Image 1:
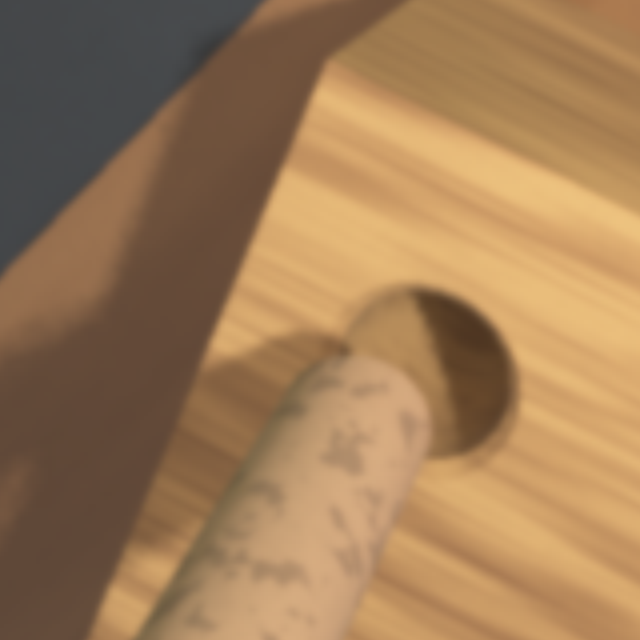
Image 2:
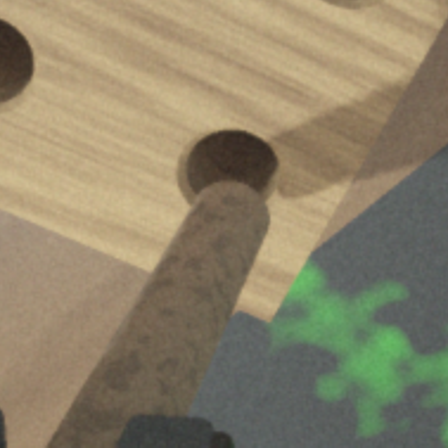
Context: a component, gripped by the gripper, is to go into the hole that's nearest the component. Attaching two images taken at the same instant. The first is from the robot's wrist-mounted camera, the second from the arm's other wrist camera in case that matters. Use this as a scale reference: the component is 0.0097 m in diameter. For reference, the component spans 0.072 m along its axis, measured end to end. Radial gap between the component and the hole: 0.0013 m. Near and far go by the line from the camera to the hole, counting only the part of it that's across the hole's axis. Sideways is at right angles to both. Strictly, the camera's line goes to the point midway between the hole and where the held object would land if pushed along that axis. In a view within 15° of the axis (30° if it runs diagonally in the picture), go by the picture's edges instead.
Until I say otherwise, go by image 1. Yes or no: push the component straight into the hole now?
No. Swing the component's back end 7 degrees to the left, pivoting on its leading end. Move the component 2 mm to the right. Then slide it straight in.

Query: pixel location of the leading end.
(355, 425)

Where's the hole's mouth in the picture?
(418, 382)

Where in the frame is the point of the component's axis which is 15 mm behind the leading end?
(279, 569)

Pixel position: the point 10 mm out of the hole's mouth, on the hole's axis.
(361, 456)

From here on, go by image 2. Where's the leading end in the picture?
(231, 217)

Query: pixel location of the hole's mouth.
(231, 175)

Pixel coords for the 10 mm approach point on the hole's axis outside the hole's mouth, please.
(217, 221)

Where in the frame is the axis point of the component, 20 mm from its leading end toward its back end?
(176, 322)

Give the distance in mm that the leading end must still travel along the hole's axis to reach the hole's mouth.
8 mm

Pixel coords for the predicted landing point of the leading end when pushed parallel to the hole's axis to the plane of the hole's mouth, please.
(241, 181)

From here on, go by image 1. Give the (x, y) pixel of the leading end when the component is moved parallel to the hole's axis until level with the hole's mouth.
(400, 369)
